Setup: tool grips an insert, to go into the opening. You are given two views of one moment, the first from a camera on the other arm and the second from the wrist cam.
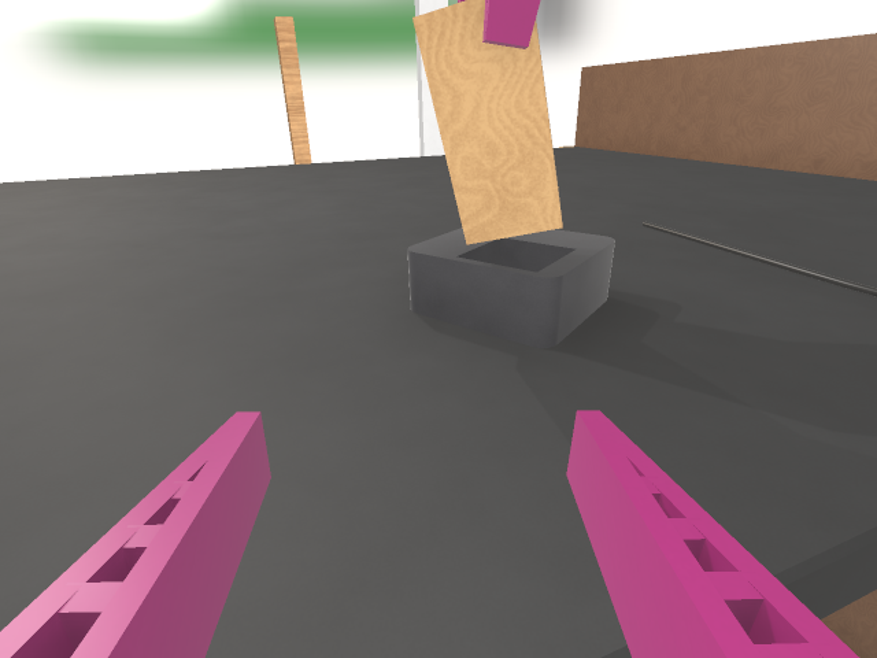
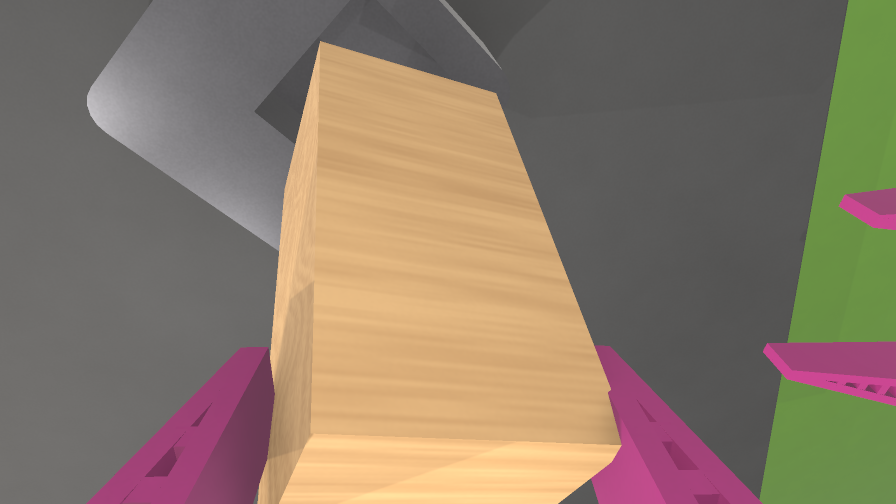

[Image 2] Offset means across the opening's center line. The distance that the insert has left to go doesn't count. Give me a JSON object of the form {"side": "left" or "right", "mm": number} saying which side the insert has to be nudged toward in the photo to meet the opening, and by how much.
{"side": "left", "mm": 4.2}
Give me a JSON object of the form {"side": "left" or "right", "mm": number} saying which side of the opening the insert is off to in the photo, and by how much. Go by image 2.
{"side": "right", "mm": 4.2}
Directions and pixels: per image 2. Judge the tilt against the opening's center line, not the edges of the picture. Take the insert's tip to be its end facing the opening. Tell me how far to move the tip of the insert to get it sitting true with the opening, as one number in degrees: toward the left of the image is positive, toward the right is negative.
-4°
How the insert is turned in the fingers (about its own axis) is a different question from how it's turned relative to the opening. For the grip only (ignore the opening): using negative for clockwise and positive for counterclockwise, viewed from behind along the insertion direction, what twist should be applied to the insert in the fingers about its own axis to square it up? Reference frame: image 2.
20°
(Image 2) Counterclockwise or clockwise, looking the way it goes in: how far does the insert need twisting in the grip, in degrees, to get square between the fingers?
counterclockwise, 20 degrees
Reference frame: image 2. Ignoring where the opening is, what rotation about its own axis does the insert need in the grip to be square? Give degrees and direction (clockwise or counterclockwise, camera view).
20° counterclockwise
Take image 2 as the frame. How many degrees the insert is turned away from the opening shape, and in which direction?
26° counterclockwise
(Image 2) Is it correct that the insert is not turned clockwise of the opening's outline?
Yes
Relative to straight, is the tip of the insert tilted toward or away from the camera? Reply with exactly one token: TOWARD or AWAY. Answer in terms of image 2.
TOWARD
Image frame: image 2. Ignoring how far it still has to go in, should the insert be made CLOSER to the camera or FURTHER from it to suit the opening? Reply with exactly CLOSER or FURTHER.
CLOSER
